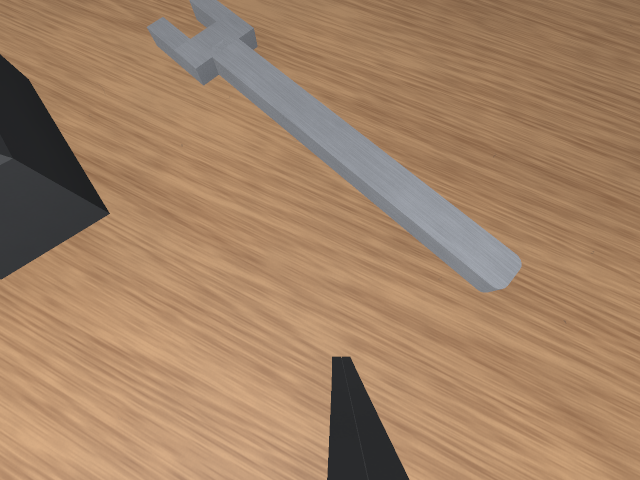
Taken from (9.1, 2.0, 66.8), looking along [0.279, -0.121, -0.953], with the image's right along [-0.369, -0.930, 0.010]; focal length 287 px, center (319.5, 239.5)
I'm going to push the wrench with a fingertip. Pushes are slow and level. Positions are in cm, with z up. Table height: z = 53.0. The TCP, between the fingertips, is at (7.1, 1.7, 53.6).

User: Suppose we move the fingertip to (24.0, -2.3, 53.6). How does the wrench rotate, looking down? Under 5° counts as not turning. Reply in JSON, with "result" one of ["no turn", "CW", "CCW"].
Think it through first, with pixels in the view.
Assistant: The push goes from (340, 373) to (293, 61).
In the view, it goes mostly up.
The center of mass is at (303, 117).
The push's line passes through the center of mass.
Pushing up, through the center of mass, slides it with almost no turn.
Answer: {"result": "no turn"}
